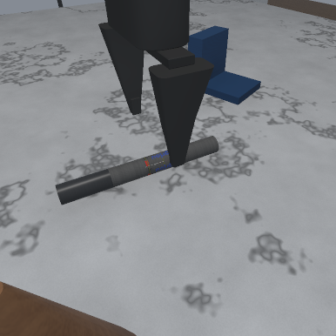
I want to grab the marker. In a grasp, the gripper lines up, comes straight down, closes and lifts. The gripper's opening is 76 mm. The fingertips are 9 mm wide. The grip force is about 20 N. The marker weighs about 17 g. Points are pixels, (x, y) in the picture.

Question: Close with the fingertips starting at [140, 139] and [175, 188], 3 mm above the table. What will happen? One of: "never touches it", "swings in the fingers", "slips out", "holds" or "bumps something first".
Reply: holds
